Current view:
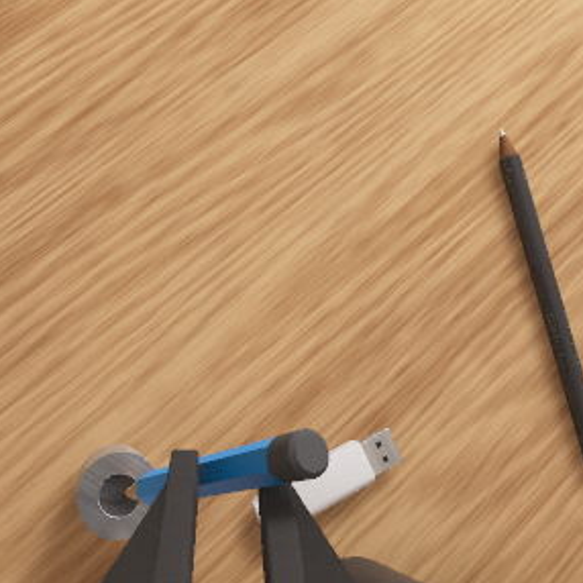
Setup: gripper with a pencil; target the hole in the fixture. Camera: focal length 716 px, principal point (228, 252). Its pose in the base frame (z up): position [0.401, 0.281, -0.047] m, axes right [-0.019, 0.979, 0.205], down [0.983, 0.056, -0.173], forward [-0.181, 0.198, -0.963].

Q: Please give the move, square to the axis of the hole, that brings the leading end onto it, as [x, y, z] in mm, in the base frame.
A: [1.0, -0.8, 0.0]

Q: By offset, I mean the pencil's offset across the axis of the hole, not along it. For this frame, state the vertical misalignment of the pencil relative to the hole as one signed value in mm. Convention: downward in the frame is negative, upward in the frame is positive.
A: +1.0 mm

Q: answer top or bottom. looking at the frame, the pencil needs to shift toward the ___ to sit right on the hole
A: bottom

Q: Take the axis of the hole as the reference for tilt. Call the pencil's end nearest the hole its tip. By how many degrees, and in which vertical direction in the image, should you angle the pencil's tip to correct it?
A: 12° up

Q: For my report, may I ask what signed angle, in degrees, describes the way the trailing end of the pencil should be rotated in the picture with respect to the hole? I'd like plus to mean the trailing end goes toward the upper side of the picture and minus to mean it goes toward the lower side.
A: -12°

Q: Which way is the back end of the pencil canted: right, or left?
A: It's canted right.

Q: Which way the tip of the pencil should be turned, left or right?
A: It should be turned to the right.

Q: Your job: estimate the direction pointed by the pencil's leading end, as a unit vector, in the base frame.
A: [0.21, -0.28, -0.94]
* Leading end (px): (123, 494)
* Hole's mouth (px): (119, 495)
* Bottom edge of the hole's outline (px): (119, 517)
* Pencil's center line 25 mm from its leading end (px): (159, 486)

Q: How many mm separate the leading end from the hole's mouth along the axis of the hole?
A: Unclear when looking along the axis: about 1 to 24 mm. A side view would settle it.
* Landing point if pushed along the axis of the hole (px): (122, 491)
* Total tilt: 21°
